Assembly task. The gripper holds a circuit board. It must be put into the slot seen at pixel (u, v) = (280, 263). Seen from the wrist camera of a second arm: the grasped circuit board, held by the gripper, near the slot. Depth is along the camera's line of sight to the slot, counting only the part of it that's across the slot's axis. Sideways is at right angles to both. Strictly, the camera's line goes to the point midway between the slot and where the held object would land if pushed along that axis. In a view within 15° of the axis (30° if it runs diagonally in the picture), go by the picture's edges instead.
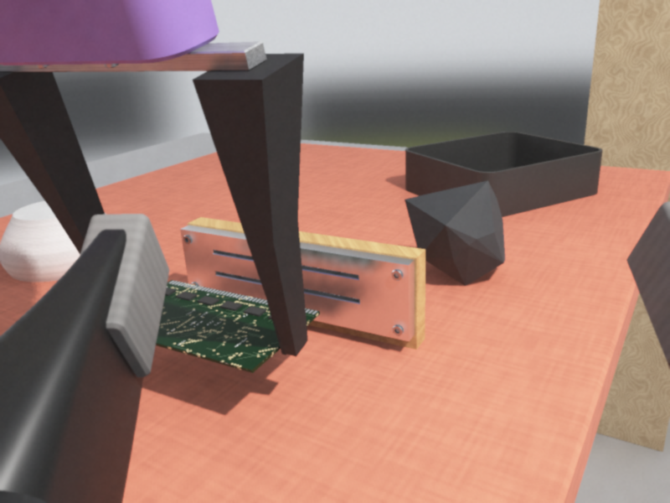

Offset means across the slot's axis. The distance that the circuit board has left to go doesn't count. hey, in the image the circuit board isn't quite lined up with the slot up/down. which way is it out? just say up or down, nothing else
down
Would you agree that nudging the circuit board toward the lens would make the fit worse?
No
